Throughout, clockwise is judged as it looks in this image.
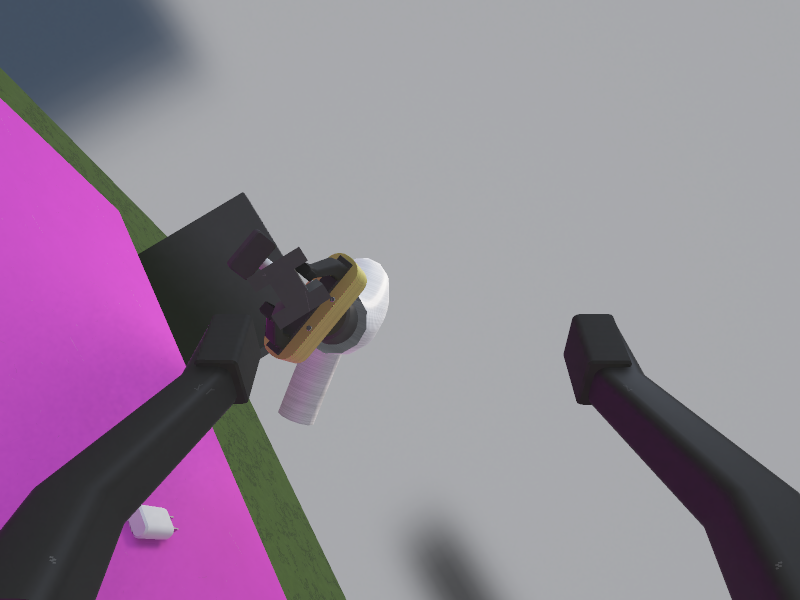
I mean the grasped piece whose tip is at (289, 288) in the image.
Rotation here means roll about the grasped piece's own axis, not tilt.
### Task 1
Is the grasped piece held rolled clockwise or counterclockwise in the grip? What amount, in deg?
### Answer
18° clockwise
